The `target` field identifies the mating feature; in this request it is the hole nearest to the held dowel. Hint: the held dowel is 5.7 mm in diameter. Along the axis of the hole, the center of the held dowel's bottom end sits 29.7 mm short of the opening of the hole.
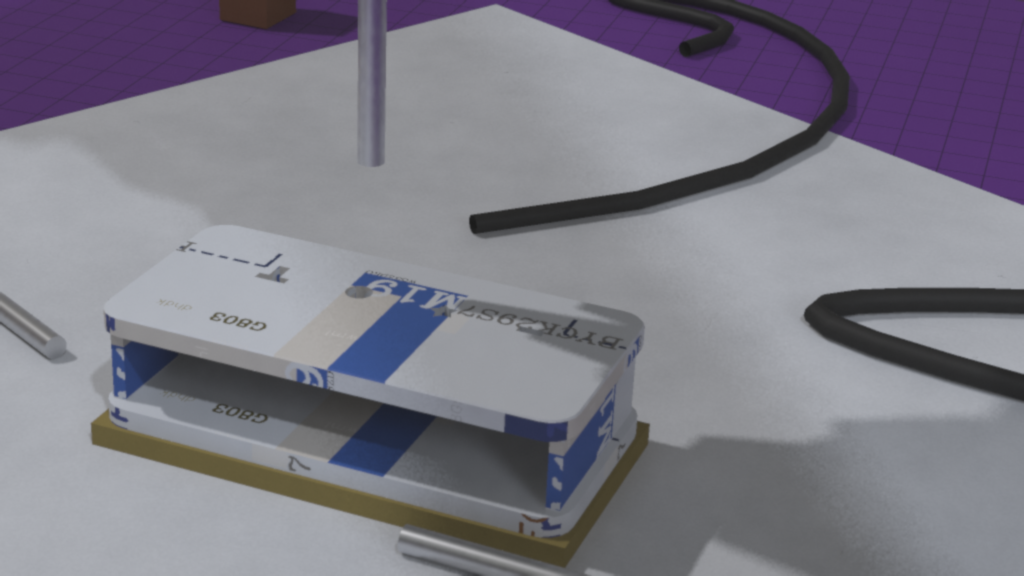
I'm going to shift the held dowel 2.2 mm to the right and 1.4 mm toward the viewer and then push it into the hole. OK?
Not yet. That move goes the wrong way. Move the held dowel 2.2 mm to the left and 1.4 mm toward the viewer. Then slide it straight in.
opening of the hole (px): (359, 292)
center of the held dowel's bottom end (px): (371, 161)
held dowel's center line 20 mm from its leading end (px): (371, 70)
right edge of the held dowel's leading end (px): (384, 161)
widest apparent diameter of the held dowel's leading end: 27 px
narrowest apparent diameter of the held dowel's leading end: 11 px
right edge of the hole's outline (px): (373, 292)
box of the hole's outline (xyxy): [345, 285, 373, 298]
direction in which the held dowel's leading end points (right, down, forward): [-0.04, 0.89, 0.45]
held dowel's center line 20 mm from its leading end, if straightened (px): (372, 70)
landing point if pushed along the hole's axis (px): (369, 289)
